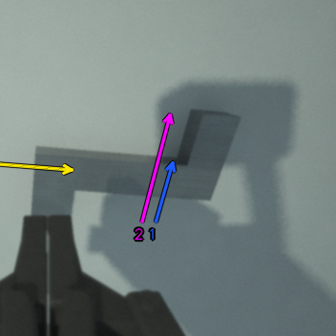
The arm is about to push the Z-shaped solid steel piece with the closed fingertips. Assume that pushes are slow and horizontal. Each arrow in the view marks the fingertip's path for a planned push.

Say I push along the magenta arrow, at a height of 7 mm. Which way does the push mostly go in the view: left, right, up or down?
up

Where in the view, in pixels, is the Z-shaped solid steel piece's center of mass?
(123, 173)

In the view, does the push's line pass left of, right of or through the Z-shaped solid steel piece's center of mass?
Right of it

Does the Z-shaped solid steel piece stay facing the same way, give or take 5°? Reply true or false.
false
